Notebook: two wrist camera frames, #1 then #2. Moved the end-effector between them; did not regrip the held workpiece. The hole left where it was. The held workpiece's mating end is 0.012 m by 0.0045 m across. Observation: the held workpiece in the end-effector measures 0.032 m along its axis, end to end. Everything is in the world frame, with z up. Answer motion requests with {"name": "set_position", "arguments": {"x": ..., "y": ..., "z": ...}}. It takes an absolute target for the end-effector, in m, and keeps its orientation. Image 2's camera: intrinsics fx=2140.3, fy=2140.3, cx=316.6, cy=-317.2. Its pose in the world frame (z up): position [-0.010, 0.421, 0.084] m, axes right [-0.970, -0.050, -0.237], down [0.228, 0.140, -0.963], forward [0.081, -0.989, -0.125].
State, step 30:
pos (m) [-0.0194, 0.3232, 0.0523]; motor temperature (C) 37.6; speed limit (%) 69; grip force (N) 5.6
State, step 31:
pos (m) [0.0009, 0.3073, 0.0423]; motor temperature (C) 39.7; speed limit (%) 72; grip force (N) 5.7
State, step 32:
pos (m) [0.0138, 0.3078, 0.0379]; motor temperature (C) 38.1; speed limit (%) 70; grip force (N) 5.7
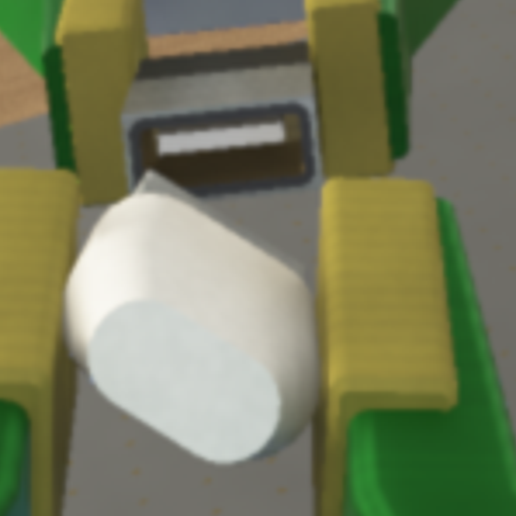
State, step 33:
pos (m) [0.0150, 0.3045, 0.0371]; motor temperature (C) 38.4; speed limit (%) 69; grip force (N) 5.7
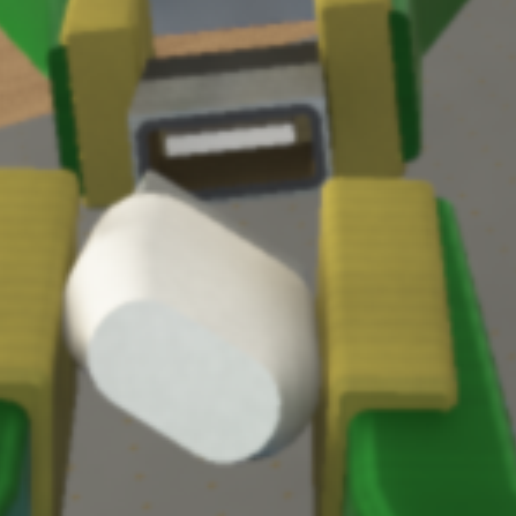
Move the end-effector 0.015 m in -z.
{"name": "set_position", "arguments": {"x": 0.0150, "y": 0.3045, "z": 0.0221}}
